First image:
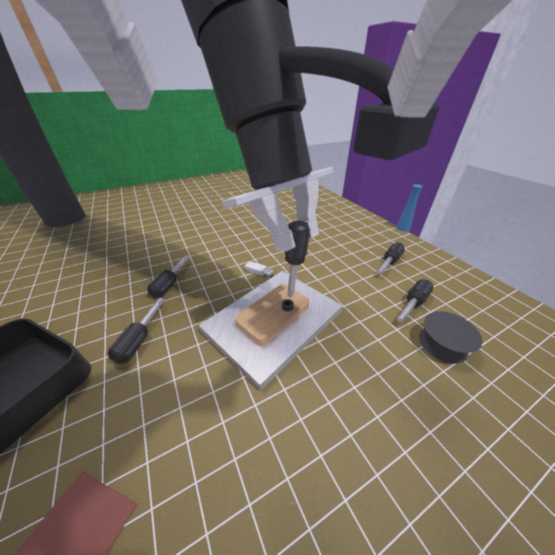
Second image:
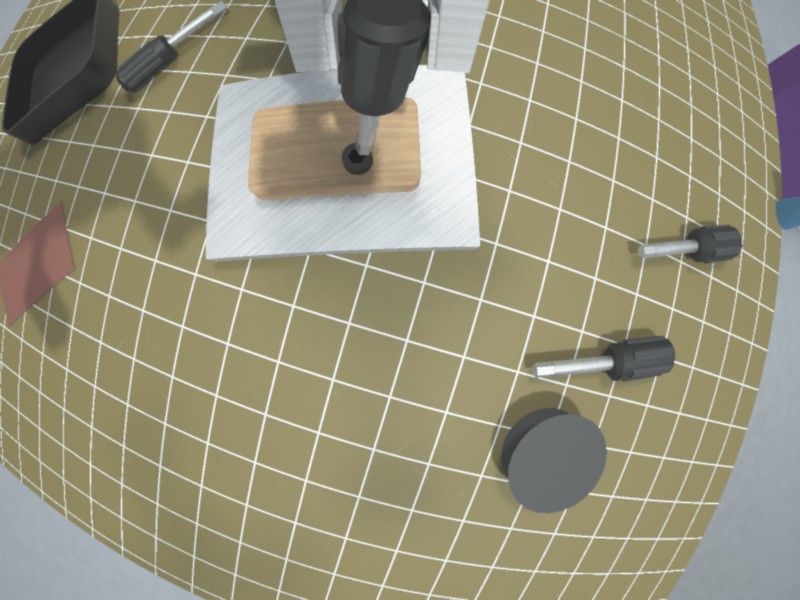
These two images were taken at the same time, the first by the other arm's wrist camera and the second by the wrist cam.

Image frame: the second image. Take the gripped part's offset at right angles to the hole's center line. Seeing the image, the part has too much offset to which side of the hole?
The right
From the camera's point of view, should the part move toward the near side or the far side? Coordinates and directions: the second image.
Toward the far side.
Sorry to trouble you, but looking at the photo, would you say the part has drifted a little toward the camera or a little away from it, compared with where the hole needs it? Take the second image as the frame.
toward
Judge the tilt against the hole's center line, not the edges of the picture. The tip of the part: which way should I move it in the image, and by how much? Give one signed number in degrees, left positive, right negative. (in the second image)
-8°
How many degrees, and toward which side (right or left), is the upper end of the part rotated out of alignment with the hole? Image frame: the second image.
8° to the right
